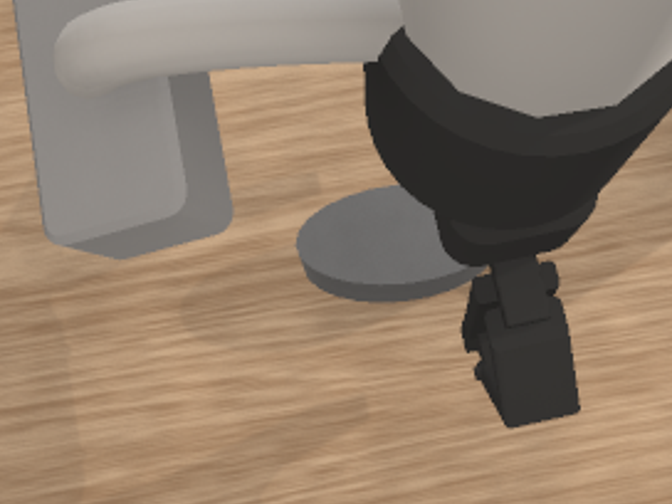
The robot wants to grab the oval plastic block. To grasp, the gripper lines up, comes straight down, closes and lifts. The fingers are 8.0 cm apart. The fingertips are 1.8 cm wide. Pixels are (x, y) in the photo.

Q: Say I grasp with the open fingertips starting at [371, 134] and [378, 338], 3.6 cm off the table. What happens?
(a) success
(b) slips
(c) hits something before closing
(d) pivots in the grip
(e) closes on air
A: a
